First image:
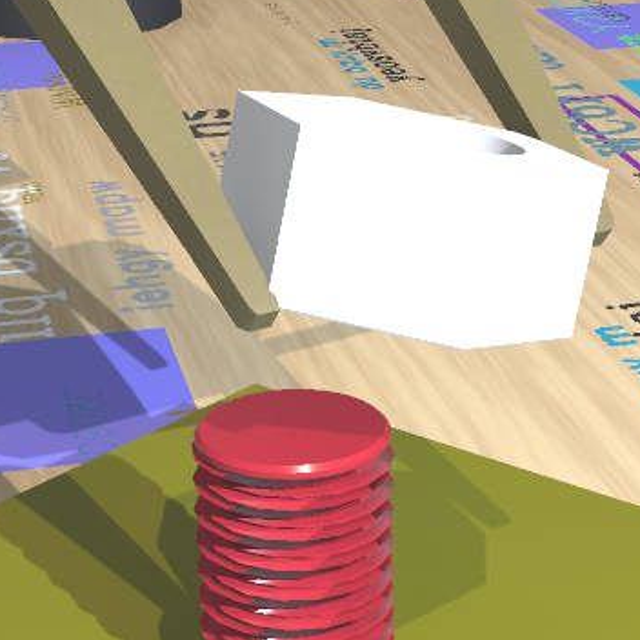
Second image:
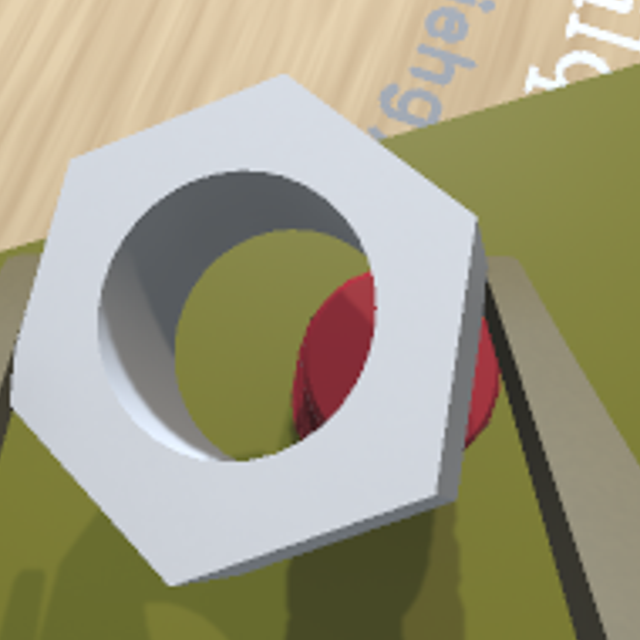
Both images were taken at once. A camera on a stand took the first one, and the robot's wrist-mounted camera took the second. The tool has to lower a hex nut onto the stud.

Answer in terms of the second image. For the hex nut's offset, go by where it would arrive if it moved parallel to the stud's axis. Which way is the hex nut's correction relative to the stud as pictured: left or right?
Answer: Right

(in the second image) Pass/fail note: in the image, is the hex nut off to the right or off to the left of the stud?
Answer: Off to the left

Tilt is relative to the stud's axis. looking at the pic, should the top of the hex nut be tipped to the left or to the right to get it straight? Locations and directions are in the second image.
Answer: right

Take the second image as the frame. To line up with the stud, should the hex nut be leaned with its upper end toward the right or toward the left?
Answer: Its upper end should be leaned toward the right.
